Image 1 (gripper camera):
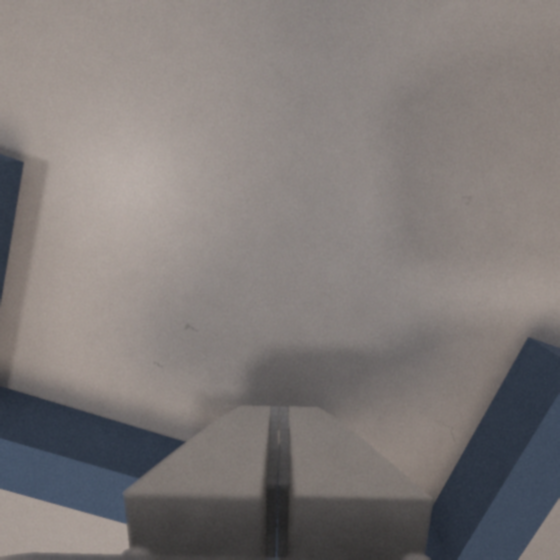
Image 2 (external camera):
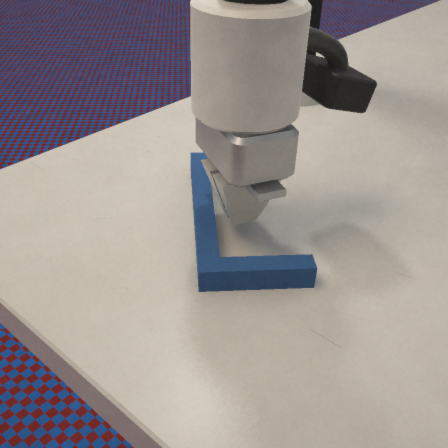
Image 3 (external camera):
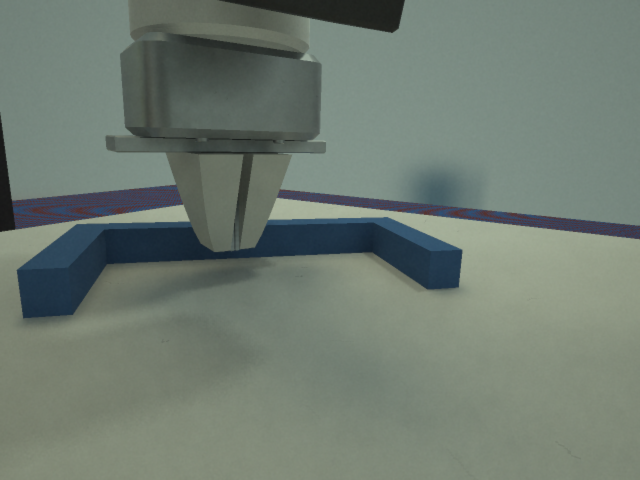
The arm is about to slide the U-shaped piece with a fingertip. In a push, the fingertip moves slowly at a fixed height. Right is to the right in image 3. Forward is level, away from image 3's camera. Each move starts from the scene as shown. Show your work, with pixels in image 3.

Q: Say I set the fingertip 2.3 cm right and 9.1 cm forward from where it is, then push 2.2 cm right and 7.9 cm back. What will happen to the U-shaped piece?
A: Center of mass: [252, 246]
Path: [289, 214] to [322, 242]
Looking along the push, its line passes 3.4 cm left of the center of mass.
Pushing on the left turns it clockwise.
Answer: It slides, and turns clockwise by about 25° (seen from above).

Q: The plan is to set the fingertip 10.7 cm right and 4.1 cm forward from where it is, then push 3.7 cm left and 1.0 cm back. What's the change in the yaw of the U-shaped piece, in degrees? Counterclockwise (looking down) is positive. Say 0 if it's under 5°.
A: Center of mass: [252, 246]
Path: [433, 234] to [369, 236]
Looking along the push, its line passes 0.1 cm right of the center of mass.
That leaves almost no lever to turn it.
Answer: 0

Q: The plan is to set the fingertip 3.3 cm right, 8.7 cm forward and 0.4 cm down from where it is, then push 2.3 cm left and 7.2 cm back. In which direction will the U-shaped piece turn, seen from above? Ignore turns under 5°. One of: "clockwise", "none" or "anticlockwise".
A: Center of mass: [252, 246]
Path: [304, 222] to [253, 248]
The line of the push goes through the center of mass.
That leaves almost no lever to turn it.
Answer: none

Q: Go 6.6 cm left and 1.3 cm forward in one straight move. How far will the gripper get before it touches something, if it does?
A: Path of the gripper's tip: [227, 246] to [101, 236]
Height above the table: 1.1 cm to 1.1 cm
After 1.3 cm, a finger hits the U-shaped piece at [216, 226].
Answer: About 1.3 cm
